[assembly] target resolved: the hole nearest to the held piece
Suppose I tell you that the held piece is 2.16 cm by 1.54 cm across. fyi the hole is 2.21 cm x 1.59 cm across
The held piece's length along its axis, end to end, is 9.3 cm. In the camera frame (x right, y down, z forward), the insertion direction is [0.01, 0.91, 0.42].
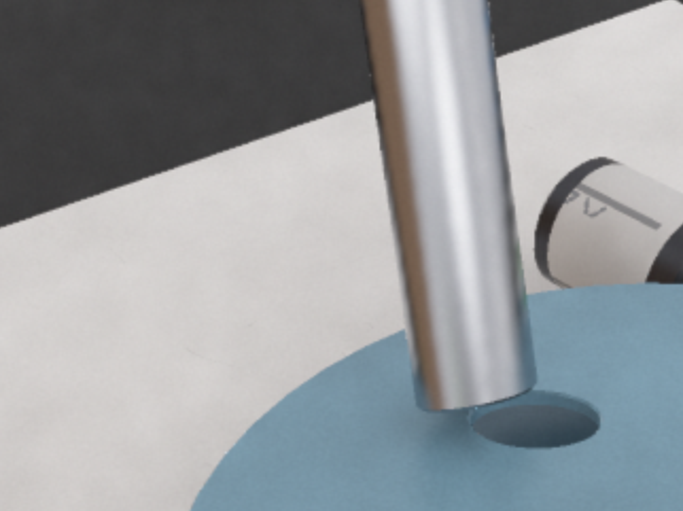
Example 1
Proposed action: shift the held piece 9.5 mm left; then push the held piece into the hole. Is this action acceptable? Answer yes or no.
No. That move goes the wrong way. Swing the held piece's tail end 5° right and 19° to the near side, pivoting on its tip. Roll it 39° clockwise, as seen from its tail end. Move the held piece 9.5 mm right. Then push it straight in.

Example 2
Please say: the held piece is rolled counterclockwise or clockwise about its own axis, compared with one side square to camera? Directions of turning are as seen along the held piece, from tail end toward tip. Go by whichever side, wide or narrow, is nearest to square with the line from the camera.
counterclockwise
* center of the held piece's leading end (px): x=478, y=396
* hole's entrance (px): x=535, y=418
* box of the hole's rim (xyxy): [470, 391, 600, 446]
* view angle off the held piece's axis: 75°
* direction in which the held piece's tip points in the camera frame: [0.12, 0.99, 0.10]
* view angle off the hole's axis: 55°
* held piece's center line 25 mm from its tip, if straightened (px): x=471, y=265
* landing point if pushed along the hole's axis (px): x=479, y=419
